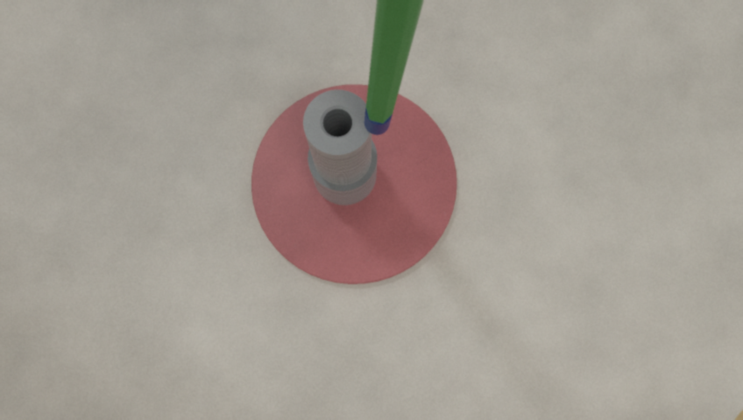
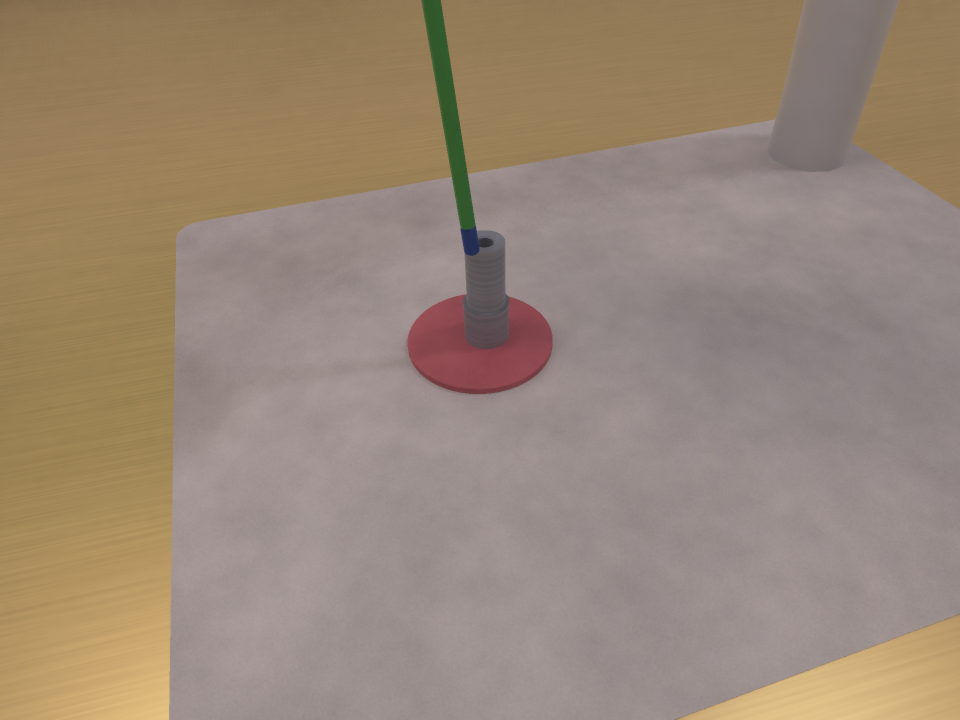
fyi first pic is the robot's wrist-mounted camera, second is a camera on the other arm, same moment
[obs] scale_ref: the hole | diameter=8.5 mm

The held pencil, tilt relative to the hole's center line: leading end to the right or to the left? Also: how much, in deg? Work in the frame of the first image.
1° left
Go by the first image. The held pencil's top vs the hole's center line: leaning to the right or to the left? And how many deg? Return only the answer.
1° right
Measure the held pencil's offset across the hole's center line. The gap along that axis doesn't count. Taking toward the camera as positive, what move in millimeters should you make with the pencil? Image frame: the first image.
-1.1 mm
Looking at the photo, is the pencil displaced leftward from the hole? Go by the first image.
No
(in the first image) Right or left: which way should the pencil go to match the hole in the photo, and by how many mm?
Left, 11.2 mm
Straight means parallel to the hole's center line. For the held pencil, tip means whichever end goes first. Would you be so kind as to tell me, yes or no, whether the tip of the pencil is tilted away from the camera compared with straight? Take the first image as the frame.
Yes
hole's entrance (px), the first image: (337, 121)
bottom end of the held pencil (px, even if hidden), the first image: (376, 123)
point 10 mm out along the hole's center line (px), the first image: (335, 109)
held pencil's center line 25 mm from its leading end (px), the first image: (381, 99)
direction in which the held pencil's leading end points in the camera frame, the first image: [-0.04, 0.10, 0.99]
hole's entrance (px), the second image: (484, 241)
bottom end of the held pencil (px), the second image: (472, 252)
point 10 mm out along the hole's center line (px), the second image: (484, 223)
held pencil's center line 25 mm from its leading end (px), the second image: (464, 205)
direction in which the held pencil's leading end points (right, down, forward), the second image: [0.13, 0.74, 0.66]
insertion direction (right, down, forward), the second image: [0.03, 0.73, 0.68]
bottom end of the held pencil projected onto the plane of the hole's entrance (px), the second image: (472, 253)
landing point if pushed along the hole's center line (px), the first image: (376, 123)
